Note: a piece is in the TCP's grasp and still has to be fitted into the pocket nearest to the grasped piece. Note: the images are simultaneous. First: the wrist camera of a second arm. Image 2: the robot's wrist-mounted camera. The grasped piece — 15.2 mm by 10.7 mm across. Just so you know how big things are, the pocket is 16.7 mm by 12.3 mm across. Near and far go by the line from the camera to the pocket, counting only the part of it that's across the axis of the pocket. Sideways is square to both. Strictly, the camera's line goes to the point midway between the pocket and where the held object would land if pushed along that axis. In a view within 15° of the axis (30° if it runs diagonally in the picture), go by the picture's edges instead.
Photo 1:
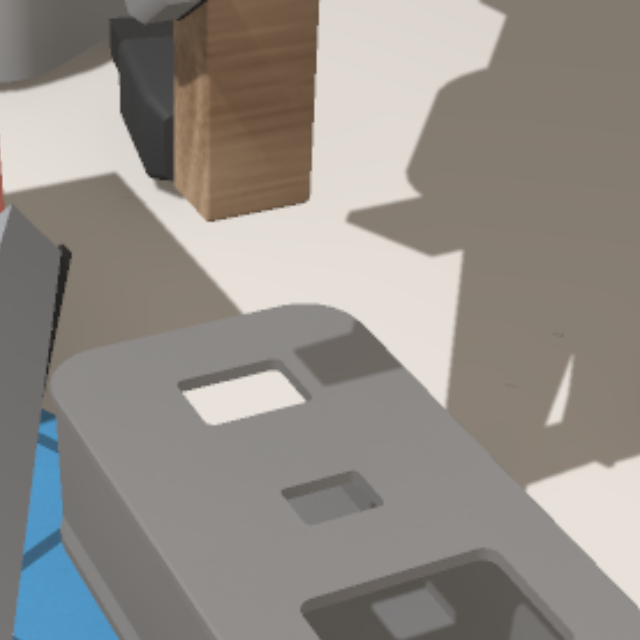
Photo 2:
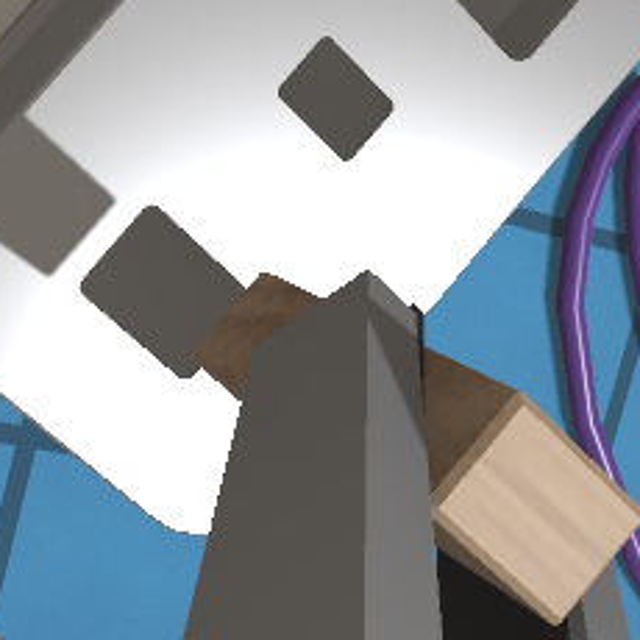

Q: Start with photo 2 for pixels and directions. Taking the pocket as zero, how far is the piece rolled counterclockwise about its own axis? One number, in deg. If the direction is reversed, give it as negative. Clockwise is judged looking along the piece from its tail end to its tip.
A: 0.0
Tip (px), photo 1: (242, 197)
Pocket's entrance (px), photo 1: (244, 390)
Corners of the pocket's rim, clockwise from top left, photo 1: (174, 382), (278, 357), (315, 399), (208, 426)
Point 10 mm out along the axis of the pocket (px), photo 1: (245, 331)
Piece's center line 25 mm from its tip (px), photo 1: (245, 12)
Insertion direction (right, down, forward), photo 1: [-0.03, 0.78, 0.63]
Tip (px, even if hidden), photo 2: (280, 361)
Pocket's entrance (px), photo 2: (169, 294)
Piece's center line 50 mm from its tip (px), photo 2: (539, 511)
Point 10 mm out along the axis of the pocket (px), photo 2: (200, 312)
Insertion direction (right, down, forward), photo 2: [-0.43, -0.25, 0.87]
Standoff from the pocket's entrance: 30.9 mm
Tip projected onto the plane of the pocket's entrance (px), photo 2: (174, 297)
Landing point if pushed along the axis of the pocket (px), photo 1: (240, 392)
